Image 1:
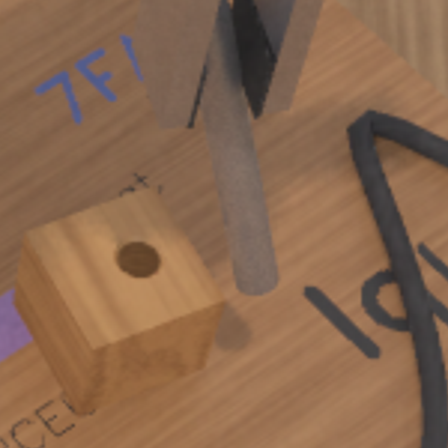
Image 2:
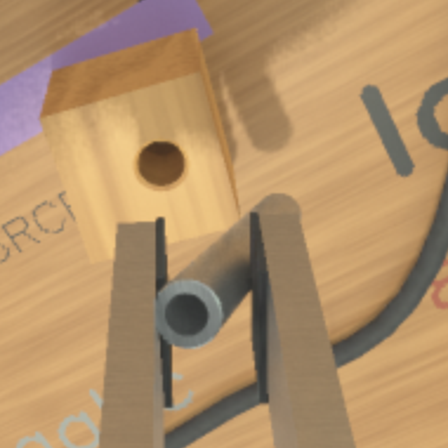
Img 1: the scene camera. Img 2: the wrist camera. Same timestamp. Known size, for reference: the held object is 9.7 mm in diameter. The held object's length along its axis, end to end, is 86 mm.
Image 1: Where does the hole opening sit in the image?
(139, 257)

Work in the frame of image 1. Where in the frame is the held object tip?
(257, 280)

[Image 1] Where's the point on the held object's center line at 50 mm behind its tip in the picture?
(225, 112)

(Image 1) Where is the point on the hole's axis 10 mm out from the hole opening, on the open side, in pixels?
(145, 232)

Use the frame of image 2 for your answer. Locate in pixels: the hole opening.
(161, 165)

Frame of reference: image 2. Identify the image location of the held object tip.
(278, 216)

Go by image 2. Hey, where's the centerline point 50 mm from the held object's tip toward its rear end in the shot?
(235, 262)

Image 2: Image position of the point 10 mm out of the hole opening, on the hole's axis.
(161, 185)

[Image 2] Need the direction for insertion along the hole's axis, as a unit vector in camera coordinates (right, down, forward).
[0.04, -0.56, 0.83]

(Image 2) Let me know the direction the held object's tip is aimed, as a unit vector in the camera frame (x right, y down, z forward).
[0.28, -0.29, 0.91]

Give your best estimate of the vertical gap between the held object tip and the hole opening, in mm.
2 mm

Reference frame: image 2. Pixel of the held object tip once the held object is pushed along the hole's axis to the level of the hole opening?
(277, 212)

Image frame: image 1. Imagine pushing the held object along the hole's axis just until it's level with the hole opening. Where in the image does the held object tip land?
(255, 285)

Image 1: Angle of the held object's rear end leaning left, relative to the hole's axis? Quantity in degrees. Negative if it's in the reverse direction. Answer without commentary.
+19.6

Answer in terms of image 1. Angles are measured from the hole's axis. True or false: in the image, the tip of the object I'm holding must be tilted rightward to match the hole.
False

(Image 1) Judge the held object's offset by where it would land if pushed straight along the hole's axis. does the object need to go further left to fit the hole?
yes

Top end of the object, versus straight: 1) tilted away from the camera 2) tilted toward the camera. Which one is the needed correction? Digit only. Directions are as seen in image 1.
2

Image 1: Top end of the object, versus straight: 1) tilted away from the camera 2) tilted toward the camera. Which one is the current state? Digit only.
1
